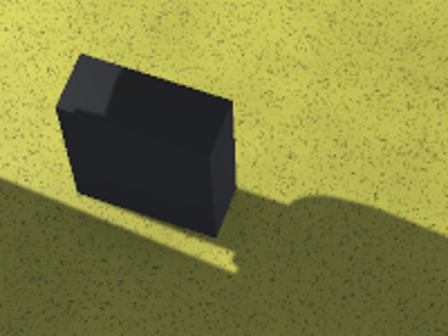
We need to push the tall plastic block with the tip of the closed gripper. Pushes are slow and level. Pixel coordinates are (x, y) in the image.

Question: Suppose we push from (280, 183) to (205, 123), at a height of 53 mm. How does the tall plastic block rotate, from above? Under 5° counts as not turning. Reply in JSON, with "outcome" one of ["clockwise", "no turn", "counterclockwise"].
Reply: {"outcome": "counterclockwise"}
